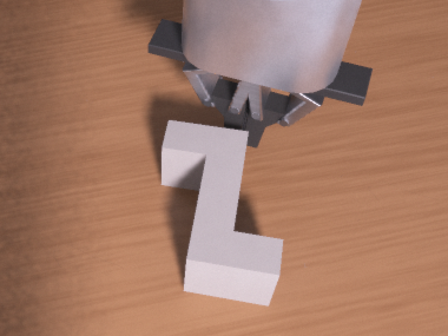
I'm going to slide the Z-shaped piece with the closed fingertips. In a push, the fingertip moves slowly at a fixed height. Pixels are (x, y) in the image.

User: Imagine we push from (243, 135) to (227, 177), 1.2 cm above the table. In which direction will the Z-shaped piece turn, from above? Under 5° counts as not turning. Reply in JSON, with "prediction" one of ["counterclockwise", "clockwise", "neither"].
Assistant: {"prediction": "neither"}
